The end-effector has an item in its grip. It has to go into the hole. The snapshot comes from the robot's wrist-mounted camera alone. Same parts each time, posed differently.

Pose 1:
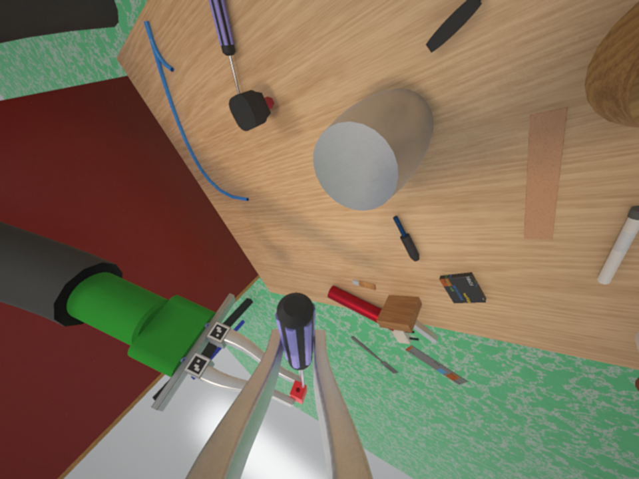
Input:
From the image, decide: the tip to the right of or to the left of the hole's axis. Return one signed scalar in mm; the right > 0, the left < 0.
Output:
4
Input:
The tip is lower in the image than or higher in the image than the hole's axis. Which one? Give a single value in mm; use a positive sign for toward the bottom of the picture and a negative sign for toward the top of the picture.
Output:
-2
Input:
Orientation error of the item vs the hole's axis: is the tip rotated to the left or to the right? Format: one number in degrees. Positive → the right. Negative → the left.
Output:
-1.1
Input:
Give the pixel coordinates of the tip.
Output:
[302, 385]
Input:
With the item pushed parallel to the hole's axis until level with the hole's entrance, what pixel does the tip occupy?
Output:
[303, 387]
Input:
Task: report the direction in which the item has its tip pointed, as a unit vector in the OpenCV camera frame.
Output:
[-0.03, 0.65, 0.76]

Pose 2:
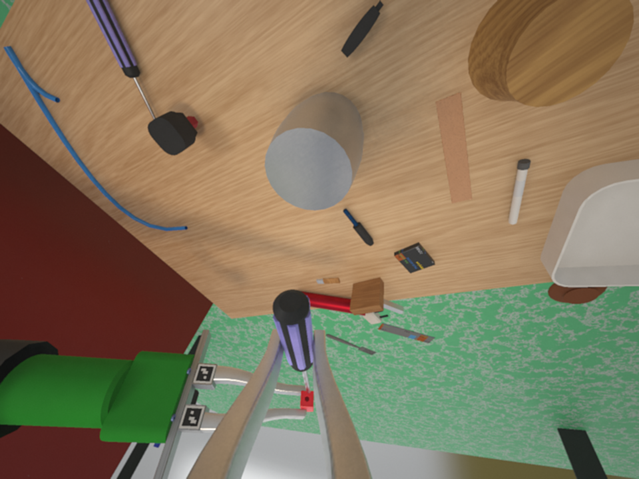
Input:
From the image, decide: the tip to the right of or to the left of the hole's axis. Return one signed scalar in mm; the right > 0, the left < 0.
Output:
1
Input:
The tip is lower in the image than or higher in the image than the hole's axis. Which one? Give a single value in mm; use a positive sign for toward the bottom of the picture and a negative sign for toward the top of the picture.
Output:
-4
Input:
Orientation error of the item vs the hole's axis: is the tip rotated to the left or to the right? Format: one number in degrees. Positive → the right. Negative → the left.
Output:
2.1
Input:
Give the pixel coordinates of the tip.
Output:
[308, 391]
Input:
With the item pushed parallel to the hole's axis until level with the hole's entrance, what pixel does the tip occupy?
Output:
[308, 393]
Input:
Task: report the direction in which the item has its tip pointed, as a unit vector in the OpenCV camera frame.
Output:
[0.02, 0.67, 0.74]

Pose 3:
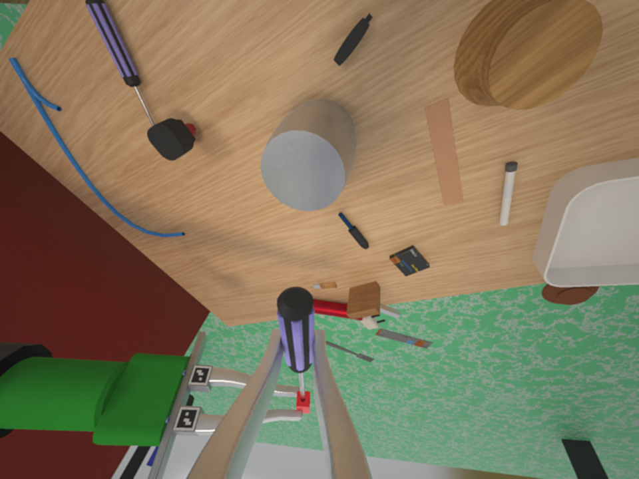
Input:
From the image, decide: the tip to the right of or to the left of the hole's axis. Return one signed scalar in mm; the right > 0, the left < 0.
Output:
0
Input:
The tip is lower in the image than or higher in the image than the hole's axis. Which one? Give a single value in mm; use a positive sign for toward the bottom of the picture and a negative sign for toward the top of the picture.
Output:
0
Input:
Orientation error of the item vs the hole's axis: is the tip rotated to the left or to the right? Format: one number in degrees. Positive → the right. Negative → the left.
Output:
-0.2
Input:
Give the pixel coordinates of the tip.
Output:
[303, 396]
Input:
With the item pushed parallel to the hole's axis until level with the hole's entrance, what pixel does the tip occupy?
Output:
[303, 399]
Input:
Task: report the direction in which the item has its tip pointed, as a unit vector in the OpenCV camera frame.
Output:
[-0.02, 0.70, 0.71]

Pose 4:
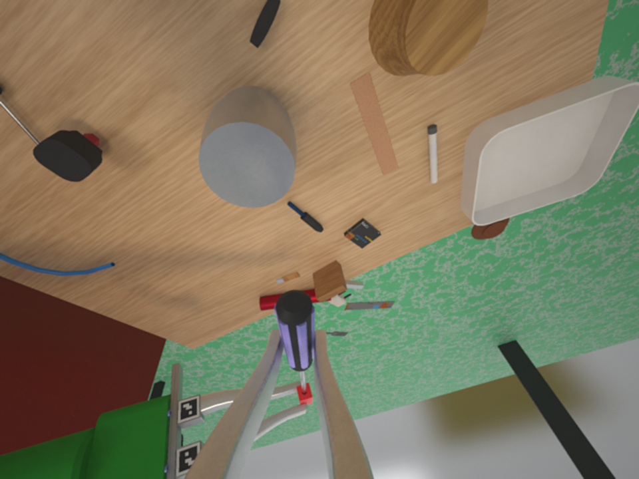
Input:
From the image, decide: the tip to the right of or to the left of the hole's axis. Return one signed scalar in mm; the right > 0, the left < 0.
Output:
0
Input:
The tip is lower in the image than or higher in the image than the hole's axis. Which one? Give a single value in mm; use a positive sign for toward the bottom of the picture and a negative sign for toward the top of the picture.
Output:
0
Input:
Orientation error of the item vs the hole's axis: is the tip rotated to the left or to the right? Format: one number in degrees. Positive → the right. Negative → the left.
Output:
0.2
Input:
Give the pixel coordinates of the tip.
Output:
[304, 390]
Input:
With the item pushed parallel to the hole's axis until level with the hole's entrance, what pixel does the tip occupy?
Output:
[304, 391]
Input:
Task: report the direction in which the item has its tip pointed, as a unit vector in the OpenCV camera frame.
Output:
[-0.02, 0.67, 0.74]
